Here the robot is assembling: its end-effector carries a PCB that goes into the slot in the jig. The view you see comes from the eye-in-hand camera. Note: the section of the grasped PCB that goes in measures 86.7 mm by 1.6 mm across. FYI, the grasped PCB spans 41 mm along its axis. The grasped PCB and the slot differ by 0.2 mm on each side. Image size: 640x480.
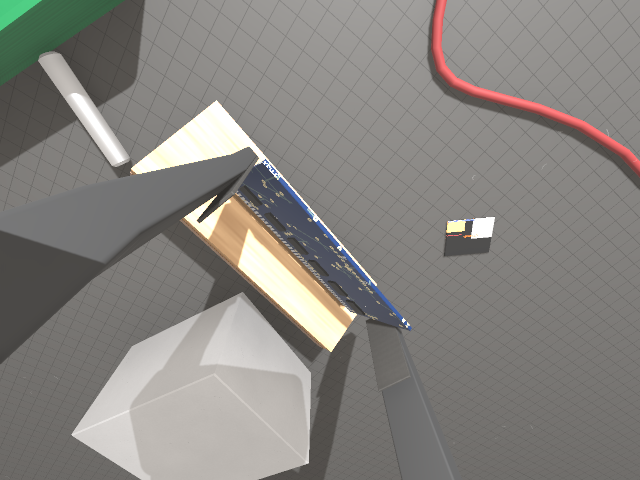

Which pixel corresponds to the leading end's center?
(295, 253)
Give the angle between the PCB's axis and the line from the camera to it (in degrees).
27°
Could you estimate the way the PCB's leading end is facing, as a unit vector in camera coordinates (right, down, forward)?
[-0.52, 0.00, 0.85]
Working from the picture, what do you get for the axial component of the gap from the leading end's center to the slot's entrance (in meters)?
0.0084 m
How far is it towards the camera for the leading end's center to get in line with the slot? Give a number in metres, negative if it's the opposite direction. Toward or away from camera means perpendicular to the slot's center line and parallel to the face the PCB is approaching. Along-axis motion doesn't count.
-0.0019
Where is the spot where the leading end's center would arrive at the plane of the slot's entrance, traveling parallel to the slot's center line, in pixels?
(288, 252)
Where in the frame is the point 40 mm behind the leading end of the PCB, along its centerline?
(347, 257)
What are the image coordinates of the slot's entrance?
(291, 253)
